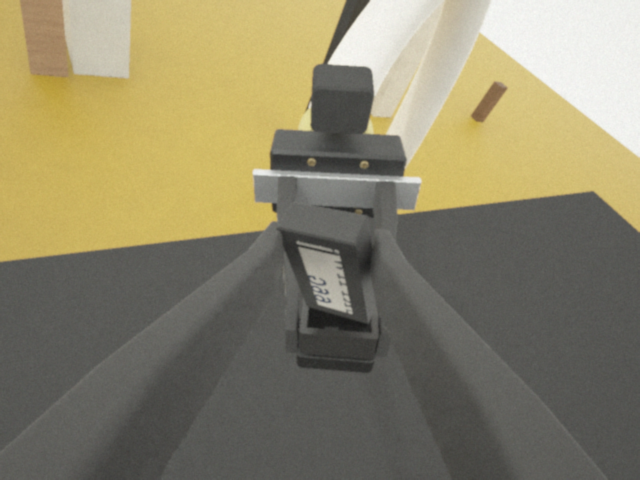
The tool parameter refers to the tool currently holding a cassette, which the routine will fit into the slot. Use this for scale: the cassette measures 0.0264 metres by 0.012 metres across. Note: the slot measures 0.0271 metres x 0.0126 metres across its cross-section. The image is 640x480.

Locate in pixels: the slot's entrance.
[339, 316]

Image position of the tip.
[342, 302]

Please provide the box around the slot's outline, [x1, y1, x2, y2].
[306, 301, 371, 332]

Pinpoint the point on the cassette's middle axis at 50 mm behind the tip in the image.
[321, 221]

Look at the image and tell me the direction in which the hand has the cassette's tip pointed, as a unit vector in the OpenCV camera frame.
[0.17, 0.62, 0.77]

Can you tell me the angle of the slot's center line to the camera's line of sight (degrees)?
30°

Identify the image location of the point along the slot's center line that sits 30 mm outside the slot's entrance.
[345, 275]

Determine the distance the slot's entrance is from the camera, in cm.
17.7 cm

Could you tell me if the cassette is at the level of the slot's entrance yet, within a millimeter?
no

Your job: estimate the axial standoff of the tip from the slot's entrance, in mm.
11.0 mm

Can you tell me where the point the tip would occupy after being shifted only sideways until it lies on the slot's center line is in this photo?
[341, 303]

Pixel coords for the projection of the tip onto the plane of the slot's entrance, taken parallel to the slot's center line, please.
[340, 316]

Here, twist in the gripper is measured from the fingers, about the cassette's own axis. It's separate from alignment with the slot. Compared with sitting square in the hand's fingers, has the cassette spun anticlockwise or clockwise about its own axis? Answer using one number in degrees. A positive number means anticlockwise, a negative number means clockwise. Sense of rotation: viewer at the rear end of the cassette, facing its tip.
-18

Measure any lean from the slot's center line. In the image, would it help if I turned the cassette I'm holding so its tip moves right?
No

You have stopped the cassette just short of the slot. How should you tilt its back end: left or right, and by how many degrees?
Right, 11°

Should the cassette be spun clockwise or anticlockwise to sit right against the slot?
anticlockwise

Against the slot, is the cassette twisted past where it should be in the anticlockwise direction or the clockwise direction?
clockwise

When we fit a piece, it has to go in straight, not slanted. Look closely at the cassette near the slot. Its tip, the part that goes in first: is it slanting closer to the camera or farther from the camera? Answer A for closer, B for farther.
B

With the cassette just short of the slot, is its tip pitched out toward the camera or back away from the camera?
Back away from the camera
